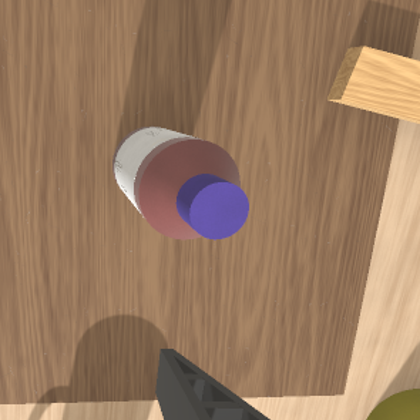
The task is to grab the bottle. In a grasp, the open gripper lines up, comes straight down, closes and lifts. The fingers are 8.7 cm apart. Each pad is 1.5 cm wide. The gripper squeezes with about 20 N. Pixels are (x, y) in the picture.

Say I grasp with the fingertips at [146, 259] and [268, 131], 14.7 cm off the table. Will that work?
Yes
